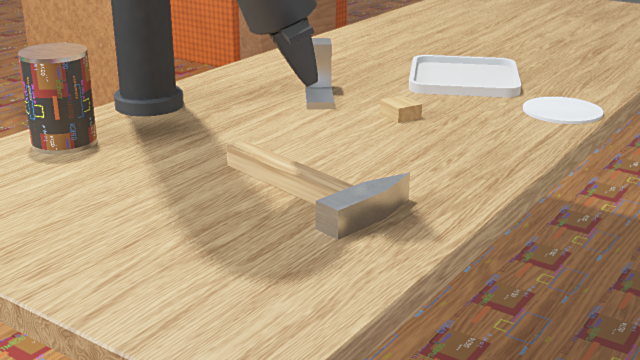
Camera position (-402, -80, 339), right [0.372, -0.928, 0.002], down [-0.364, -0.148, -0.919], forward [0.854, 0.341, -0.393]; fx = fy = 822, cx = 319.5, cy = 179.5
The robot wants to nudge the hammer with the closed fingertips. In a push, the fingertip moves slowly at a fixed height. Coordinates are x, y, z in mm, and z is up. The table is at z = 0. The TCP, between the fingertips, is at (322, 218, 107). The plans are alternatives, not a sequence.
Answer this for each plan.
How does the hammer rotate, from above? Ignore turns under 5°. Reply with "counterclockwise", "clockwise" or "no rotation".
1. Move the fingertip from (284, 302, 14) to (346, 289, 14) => clockwise
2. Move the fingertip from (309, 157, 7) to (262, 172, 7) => counterclockwise
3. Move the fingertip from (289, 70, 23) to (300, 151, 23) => counterclockwise
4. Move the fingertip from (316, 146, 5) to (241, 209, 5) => counterclockwise
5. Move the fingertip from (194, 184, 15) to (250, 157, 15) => no rotation
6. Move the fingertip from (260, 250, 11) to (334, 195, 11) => clockwise
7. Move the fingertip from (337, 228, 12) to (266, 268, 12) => counterclockwise
